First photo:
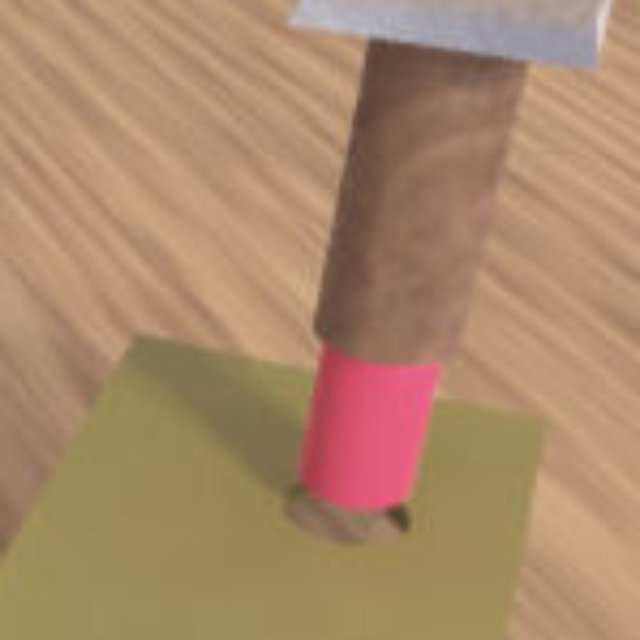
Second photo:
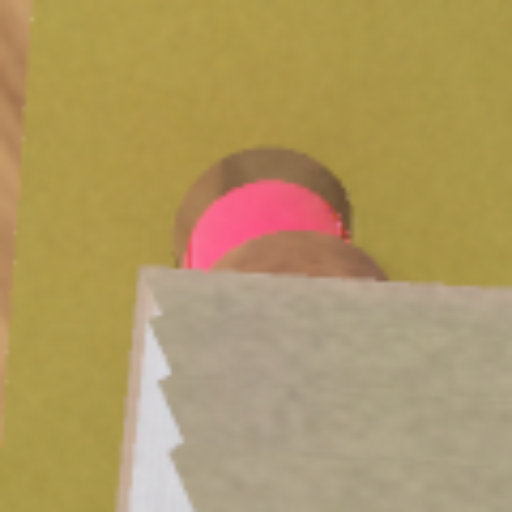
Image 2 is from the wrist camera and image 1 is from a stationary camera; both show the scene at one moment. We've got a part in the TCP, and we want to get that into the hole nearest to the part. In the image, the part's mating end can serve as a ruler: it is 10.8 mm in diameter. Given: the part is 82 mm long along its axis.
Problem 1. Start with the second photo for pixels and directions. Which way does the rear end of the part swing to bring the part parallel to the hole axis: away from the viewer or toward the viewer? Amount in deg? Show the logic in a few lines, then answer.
If it were straight, the part would be seen about 17° from end-on
It's seen about 18° from end-on
Its rear end leans 18 - 17 = 1° away from the viewer, so its tip points toward the viewer
Answer: Toward, 1°
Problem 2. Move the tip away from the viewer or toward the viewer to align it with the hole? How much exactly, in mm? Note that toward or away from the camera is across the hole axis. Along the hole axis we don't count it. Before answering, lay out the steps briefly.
The second photo: tip at x=267, y=259, hole at x=264, y=237
The first photo: tip at x=353, y=482, hole at x=345, y=511
Let g be the gap along the axis, d the offset away from the second photo's camera, and s the offset to the right in the second photo
s ≈ -0.2 mm
In the second photo it looks 1.4 mm out along the axis: 0.28 g + 0.96 d = 1.4
In the first photo it looks 2.9 mm out along the axis: 0.87 g + 0.47 d - 0.16 s = 2.9
Solving: g = 3.0 mm, d = 0.6 mm
Answer: Toward, 0.6 mm
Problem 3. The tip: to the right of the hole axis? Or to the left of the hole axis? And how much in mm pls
Left, 0.2 mm
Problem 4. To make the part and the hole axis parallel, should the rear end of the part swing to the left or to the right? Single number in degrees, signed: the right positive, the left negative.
-1
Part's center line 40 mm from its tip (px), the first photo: x=443, y=74
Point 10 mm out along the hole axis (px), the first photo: x=367, y=421
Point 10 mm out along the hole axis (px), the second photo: x=276, y=280
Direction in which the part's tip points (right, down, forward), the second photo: [0.02, -0.44, 0.90]
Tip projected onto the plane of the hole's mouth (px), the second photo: x=263, y=246
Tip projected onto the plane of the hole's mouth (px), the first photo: x=346, y=508
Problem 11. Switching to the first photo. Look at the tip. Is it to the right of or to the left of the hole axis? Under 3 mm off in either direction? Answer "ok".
ok
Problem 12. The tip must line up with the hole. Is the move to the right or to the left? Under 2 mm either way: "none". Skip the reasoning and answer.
none
